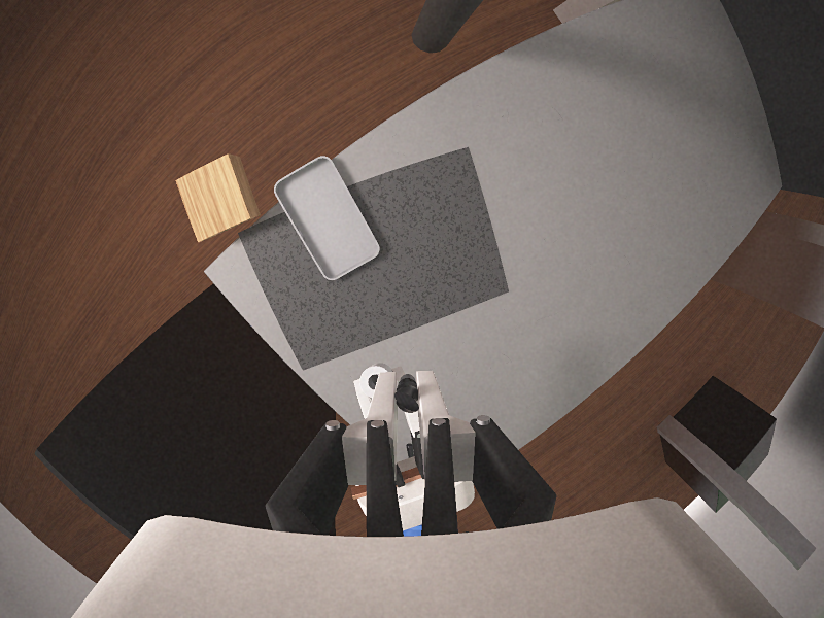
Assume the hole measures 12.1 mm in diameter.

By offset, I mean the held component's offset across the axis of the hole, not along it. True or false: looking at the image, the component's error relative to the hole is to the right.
True

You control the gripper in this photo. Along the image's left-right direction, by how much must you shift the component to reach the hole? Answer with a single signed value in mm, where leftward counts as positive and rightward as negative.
+22.9 mm

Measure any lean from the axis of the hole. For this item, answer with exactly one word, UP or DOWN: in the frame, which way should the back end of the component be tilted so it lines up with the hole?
DOWN

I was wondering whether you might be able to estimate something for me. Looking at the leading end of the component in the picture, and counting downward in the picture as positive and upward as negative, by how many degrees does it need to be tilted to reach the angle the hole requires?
-2°
